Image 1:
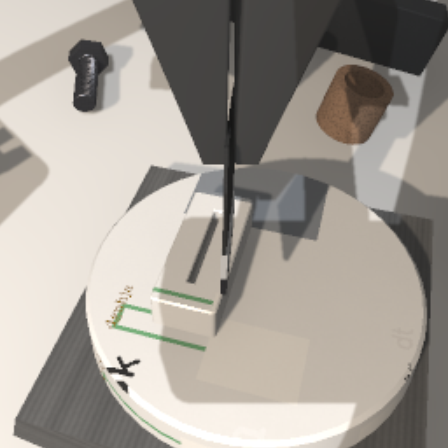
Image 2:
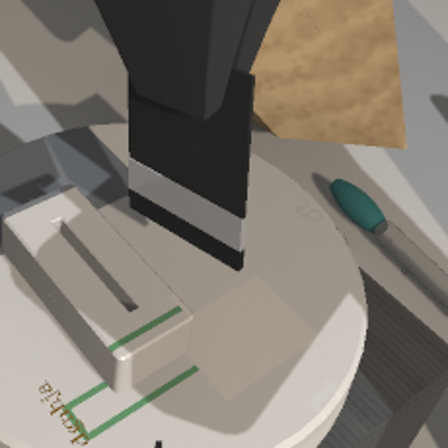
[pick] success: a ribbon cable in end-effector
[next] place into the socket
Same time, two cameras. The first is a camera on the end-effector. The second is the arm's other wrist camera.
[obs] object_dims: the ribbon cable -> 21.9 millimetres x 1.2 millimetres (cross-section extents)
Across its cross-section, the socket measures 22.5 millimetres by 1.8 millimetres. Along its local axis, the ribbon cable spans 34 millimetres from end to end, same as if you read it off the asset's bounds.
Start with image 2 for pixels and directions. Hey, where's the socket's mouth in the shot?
[93, 262]
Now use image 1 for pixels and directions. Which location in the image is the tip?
[227, 255]
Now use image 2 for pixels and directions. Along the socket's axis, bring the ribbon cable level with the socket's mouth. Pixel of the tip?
[175, 286]
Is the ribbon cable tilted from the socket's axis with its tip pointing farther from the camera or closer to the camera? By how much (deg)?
closer, 4°
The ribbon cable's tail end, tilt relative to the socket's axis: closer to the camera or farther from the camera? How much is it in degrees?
farther, 4°
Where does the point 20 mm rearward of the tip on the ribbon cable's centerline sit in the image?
[185, 131]
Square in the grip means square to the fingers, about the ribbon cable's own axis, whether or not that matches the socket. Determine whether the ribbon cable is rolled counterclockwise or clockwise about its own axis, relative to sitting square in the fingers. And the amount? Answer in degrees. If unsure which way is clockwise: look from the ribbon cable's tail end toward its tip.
clockwise, 6°
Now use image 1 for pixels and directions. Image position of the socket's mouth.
[205, 244]
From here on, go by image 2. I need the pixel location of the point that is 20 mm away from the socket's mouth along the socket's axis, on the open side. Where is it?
[100, 173]
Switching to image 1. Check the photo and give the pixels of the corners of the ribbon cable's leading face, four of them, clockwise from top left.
[228, 221], [233, 221], [226, 294], [220, 294]
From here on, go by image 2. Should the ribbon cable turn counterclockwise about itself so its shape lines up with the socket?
no
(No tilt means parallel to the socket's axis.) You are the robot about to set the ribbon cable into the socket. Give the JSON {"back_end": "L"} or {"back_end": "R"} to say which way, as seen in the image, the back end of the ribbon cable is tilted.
{"back_end": "L"}
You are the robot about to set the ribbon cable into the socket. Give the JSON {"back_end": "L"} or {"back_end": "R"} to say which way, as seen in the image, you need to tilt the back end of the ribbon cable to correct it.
{"back_end": "R"}
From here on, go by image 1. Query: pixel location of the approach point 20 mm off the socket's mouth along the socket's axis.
[204, 182]
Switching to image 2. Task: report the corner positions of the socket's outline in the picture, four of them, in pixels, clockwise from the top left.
[52, 221], [61, 217], [138, 305], [129, 310]
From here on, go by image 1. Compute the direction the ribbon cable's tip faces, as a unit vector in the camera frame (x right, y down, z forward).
[0.00, 0.85, 0.53]
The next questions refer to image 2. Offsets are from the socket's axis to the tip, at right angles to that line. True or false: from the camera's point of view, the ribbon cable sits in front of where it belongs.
True
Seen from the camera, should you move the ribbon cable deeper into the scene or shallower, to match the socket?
Deeper
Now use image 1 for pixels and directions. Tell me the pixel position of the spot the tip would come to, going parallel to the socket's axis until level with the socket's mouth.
[226, 291]
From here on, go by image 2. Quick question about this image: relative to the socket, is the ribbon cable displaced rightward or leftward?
It's displaced rightward.
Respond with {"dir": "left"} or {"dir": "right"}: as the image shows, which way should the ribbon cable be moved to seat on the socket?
{"dir": "left"}
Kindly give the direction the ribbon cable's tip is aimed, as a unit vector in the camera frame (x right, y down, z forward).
[0.00, 0.85, 0.53]
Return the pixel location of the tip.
[183, 236]
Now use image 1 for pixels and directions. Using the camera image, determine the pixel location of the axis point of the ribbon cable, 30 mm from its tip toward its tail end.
[230, 132]
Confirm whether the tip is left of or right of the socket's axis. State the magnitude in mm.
right, 5 mm
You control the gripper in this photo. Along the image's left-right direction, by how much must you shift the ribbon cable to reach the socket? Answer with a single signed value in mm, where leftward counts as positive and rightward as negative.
+5 mm
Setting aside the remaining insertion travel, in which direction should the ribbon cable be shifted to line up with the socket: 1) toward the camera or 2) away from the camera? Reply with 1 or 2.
2
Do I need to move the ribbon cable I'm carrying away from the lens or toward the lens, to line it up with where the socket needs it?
I need to move it away from the lens.
